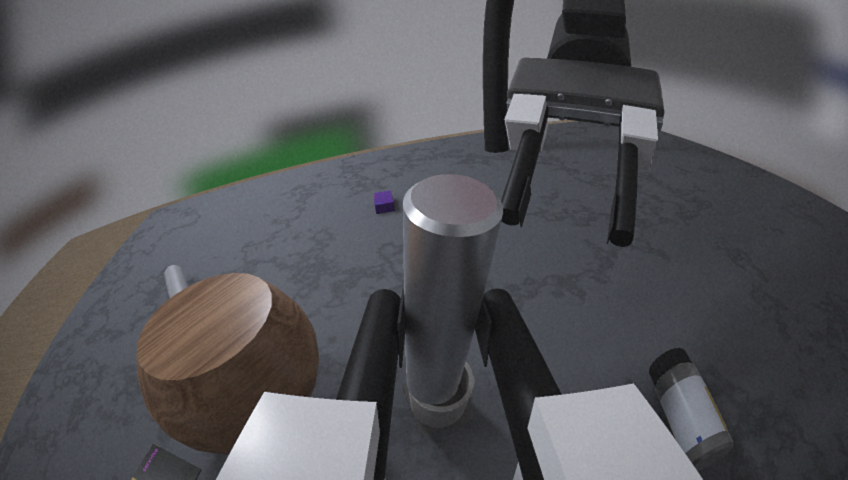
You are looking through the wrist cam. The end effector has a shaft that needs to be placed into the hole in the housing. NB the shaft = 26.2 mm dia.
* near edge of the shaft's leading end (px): (430, 402)
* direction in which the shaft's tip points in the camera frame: [-0.03, 0.74, 0.68]
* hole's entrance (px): (441, 380)
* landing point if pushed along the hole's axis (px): (432, 382)
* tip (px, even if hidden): (432, 382)
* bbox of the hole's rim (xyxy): [413, 354, 469, 406]
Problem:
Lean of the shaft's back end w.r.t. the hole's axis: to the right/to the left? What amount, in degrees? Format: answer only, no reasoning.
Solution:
1° right
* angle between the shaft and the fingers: 63°
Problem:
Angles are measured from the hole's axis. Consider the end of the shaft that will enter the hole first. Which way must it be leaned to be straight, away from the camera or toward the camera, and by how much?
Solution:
Away from the camera, 5°
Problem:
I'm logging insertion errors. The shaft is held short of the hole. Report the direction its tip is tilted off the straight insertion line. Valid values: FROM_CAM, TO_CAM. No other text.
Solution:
TO_CAM
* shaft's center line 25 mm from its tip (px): (435, 359)
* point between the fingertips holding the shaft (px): (440, 309)
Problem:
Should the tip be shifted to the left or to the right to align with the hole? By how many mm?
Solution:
4.1 mm right
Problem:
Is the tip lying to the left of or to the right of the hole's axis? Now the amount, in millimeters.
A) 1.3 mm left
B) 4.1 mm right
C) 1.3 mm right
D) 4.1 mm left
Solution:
D
